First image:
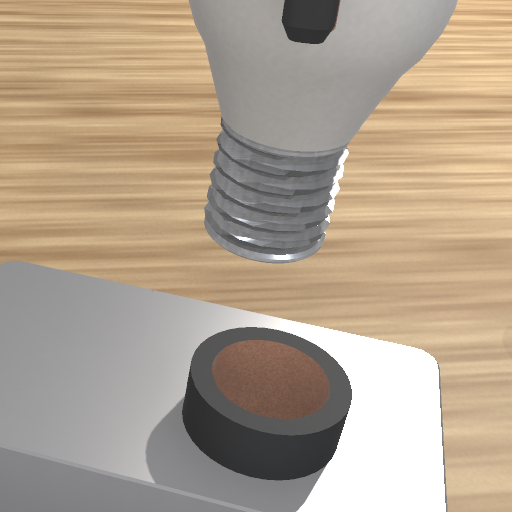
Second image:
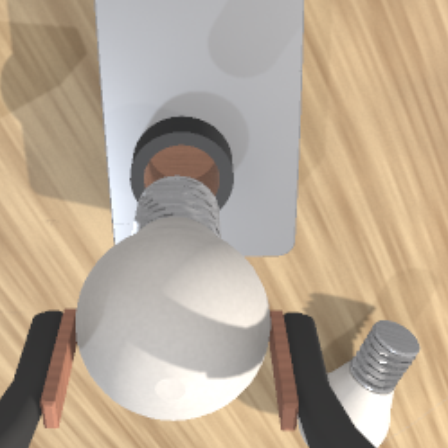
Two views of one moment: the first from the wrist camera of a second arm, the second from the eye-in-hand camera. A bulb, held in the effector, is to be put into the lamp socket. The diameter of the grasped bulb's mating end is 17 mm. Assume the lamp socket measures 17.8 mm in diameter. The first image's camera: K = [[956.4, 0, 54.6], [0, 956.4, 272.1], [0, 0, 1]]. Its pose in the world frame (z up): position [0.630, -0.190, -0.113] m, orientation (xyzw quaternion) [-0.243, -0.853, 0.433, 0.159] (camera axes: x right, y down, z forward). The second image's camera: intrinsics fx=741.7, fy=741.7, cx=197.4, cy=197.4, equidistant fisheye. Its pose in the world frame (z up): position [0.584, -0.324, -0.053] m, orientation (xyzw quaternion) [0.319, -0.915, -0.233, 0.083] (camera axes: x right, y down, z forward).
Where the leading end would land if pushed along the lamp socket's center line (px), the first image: (232, 369)
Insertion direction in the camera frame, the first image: [-0.06, 0.82, 0.57]
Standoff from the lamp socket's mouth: 25.1 mm
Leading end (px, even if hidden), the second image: (177, 210)
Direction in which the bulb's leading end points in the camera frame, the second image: [0.00, -0.48, 0.88]
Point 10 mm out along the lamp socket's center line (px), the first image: (283, 325)
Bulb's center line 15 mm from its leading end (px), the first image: (284, 133)
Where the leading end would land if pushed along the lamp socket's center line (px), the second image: (179, 157)
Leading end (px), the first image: (262, 231)
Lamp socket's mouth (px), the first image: (270, 377)
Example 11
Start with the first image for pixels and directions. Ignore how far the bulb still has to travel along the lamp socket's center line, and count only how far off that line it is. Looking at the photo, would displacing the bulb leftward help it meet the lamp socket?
No
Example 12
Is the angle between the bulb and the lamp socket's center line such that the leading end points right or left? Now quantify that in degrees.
0 degrees
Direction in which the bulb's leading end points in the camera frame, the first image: [-0.06, 0.82, 0.57]
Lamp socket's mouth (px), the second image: (181, 179)
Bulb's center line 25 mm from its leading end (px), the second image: (174, 282)
